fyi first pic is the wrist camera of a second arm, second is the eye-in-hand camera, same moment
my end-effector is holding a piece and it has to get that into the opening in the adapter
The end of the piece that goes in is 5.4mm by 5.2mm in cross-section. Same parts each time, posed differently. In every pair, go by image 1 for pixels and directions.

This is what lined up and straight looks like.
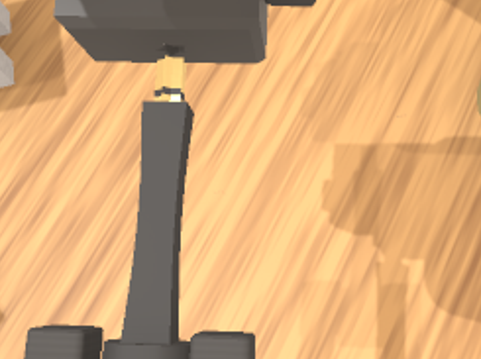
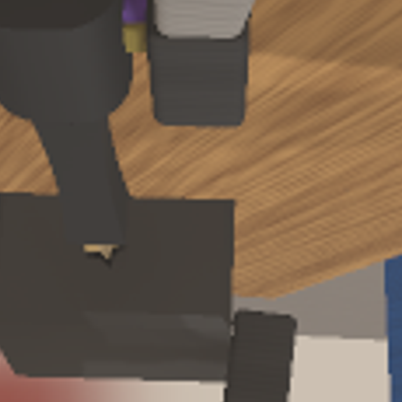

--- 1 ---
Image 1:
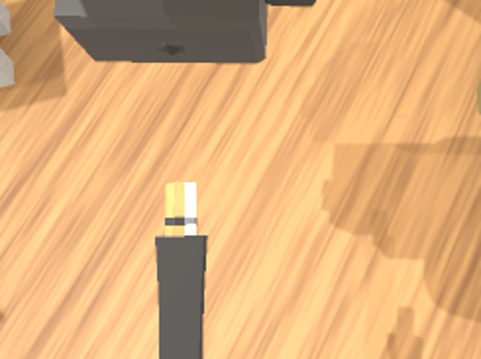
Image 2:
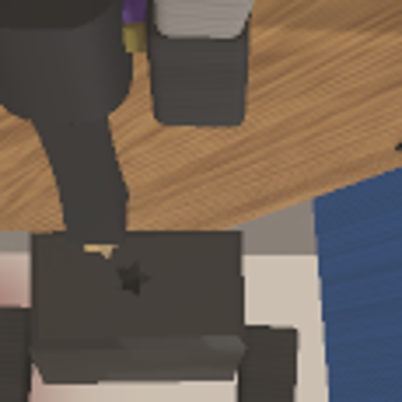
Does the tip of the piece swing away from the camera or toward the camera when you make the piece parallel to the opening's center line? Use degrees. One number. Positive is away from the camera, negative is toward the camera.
3.4
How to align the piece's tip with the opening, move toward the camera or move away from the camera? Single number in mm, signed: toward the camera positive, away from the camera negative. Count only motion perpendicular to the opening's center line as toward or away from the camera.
-2.2
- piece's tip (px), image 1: x=182, y=183
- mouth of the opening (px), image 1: x=173, y=49
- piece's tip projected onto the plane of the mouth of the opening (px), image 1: x=191, y=47

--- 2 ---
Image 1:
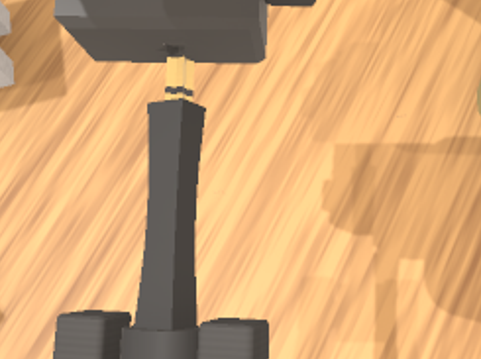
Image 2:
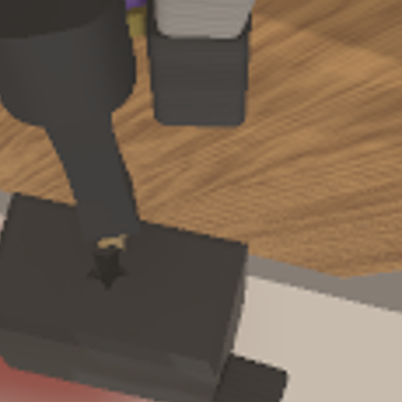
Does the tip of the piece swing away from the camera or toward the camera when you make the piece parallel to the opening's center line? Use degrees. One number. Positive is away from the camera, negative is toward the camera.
0.9
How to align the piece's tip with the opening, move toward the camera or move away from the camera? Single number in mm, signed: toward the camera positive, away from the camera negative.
5.0
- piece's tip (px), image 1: x=179, y=60
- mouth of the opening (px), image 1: x=173, y=49
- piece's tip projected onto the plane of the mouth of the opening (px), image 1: x=179, y=59
